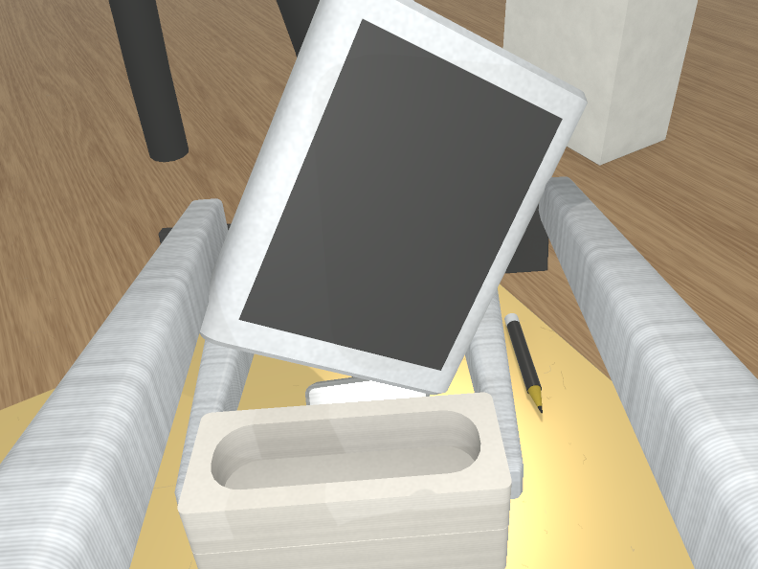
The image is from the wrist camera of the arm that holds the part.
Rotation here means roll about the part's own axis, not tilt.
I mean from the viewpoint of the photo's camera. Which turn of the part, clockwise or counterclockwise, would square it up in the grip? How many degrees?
19° clockwise
